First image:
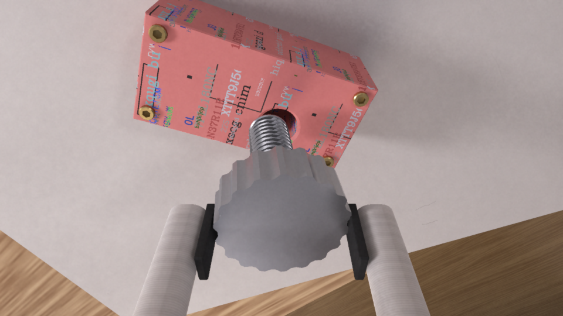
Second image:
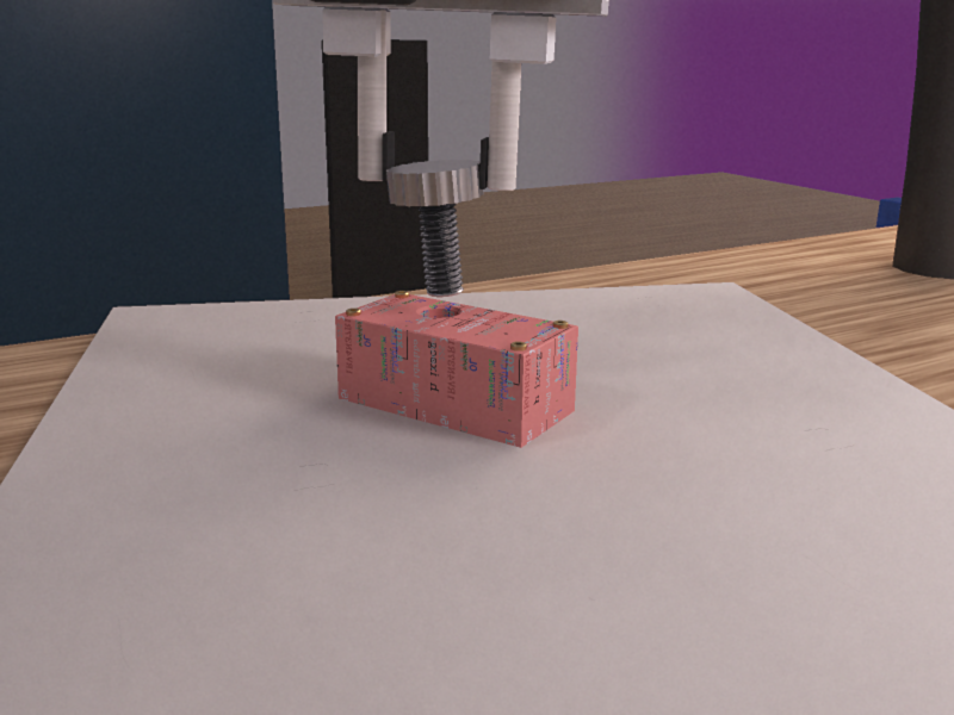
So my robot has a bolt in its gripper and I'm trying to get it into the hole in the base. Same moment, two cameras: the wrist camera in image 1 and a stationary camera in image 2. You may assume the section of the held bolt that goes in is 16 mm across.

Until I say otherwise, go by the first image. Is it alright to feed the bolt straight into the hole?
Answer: Not yet. Tilt the bolt's tail end 5 degrees to the left, pivoting on its leading end. Shift the bolt 3.9 mm to the right and 4.5 mm away from the viewer. Then guide it straight in.
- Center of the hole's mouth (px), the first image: (277, 127)
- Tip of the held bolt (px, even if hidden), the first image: (268, 130)
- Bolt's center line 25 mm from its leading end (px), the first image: (274, 168)
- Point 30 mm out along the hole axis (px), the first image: (279, 171)
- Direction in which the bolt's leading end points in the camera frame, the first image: [-0.11, -0.58, 0.81]
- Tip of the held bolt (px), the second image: (445, 292)
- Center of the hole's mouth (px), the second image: (439, 311)
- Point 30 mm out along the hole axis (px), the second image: (438, 242)
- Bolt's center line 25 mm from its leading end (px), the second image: (439, 233)
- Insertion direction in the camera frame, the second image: [-0.01, 0.94, 0.33]
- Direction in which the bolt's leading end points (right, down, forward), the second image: [0.08, 0.94, 0.32]
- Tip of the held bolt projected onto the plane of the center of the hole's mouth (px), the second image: (445, 314)
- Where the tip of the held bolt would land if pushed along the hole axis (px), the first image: (268, 118)
